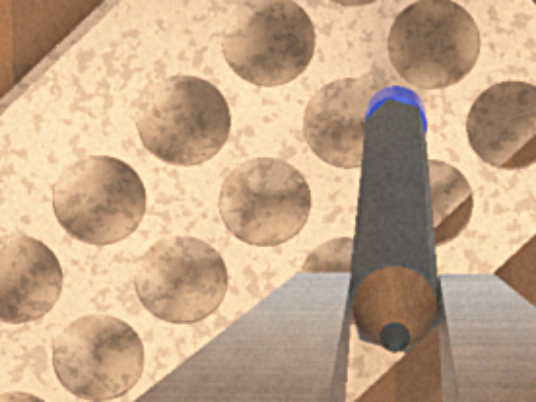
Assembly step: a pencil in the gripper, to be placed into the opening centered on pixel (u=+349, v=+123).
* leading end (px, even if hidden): (396, 114)
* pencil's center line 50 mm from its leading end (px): (395, 184)
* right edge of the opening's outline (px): (395, 122)
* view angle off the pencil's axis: 11.0°
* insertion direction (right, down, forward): [-0.08, -0.16, 0.98]
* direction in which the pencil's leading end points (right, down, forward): [0.01, -0.13, 0.99]
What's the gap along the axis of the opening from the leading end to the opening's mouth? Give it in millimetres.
Hard to tell from nearly end-on: probably 2 to 31 mm. A side view would settle it.
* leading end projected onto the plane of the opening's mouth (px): (392, 104)
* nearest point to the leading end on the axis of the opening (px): (351, 133)
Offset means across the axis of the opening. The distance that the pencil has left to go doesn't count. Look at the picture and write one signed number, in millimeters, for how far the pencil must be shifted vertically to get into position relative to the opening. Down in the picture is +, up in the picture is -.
+3 mm
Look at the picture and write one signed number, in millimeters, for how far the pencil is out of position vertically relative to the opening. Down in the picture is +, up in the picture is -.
-3 mm
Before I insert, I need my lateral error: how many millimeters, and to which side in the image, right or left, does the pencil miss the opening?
7 mm, right
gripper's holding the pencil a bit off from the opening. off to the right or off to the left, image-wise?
to the right
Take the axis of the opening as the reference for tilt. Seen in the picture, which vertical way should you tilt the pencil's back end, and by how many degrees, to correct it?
Down, 1.5°
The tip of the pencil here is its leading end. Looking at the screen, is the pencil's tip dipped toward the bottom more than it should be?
Yes
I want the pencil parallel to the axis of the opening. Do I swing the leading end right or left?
left
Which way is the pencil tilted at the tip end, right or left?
Right
